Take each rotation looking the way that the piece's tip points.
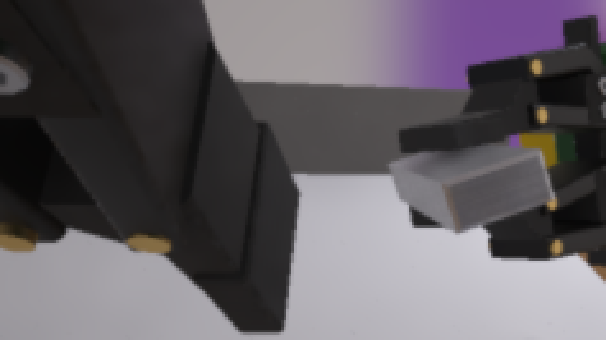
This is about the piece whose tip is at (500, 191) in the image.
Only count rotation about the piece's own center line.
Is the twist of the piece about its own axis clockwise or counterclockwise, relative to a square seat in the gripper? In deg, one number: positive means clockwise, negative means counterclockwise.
10
